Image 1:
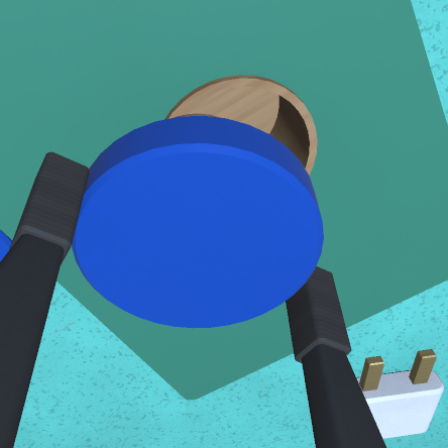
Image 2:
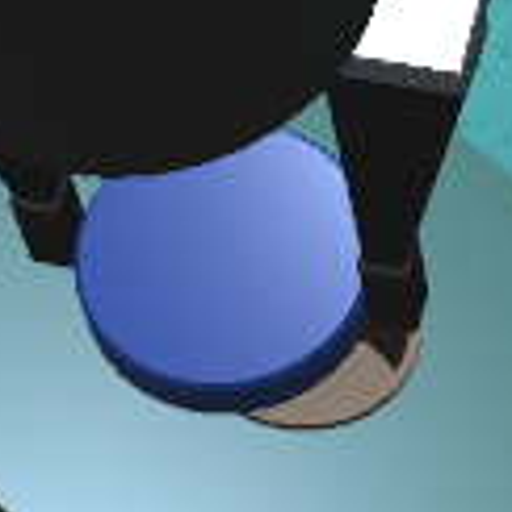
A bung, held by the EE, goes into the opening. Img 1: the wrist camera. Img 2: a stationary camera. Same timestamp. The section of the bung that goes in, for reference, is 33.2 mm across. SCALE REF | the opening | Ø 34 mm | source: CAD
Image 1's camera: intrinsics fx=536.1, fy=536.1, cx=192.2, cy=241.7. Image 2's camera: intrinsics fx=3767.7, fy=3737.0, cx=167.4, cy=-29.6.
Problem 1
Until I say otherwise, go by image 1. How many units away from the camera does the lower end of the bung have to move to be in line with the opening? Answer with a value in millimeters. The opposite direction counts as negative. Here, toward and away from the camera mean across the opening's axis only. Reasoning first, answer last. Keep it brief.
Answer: Image 1: leading end at (196,166), opening at (236,158)
Image 2: leading end at (245,328), opening at (303,324)
Let g be the gap along the axis, d the offset away from image 1's camera, and s the offset to the right in image 1
s ≈ -9.0 mm
In image 1 it looks -1.9 mm out along the axis: 0.52 g + 0.85 d + 0.06 s = -1.9
In image 2 it looks -0.6 mm out along the axis: 0.54 g - 0.71 d + 0.45 s = -0.6
Solving: g = 2.4 mm, d = -3.1 mm
So: 3.1

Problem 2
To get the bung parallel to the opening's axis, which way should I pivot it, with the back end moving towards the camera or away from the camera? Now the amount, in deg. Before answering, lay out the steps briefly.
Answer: Leading end at (196,166)
20 mm back along its center line: (196,226)
If it were straight, that would be at (211,217)
The difference has a component of 4.0 px away from the camera
At about 4.15 px/mm, that's 4.0 / 4.15 = 1.0 mm
Its back end leans asin(1.0 / 20) = 3° that way, so its leading end points towards the camera
So: 3 degrees towards

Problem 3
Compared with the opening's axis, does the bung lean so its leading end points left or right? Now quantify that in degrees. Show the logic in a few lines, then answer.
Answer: Leading end at (196,166)
20 mm back along its center line: (196,226)
If it were straight, that would be at (211,217)
The difference has a component of 16.6 px left
At about 5.15 px/mm, that's 16.6 / 5.15 = 3.2 mm
Its back end leans asin(3.2 / 20) = 9° that way, so its leading end points right
So: 9 degrees right

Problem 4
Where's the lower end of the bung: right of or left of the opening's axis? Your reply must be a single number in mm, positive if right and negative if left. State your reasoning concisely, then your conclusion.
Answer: Leading end at (196,166), opening at (236,158)
Gap along the axis ≈ 2.4 mm
Pushed straight in, it lands at (195,161)
Its miss has a component of 39.8 px left
Scale that way ≈ 4.44 px/mm
Offset = 39.8 / 4.44 = 9.0 mm
So: -9.0
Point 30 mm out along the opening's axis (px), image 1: (269,238)
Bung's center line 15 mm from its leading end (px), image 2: (233,286)
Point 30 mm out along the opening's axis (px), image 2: (303,218)
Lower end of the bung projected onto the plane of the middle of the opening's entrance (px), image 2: (245,335)

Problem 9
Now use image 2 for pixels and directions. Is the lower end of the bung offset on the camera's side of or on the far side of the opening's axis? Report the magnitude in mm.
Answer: 2.1 mm to the camera's side

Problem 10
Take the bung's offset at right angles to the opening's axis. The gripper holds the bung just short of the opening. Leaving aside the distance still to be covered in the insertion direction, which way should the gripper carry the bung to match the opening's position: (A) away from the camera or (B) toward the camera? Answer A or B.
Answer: A
